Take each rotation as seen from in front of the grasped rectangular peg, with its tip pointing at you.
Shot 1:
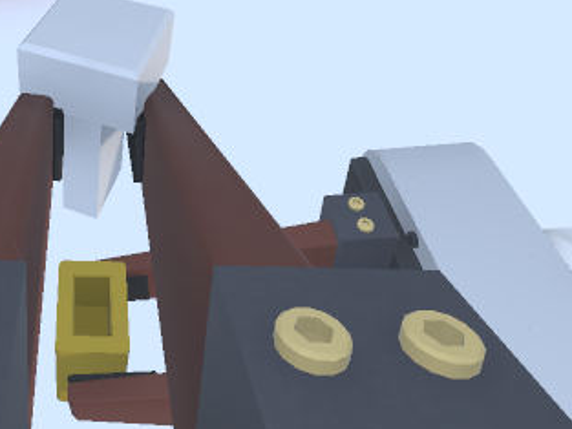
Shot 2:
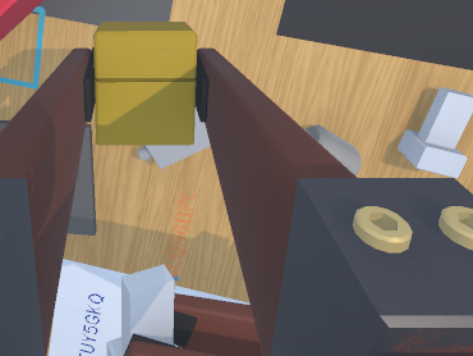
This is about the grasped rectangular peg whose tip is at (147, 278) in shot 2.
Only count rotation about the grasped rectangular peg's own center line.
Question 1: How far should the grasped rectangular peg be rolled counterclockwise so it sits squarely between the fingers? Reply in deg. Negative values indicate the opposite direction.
-22
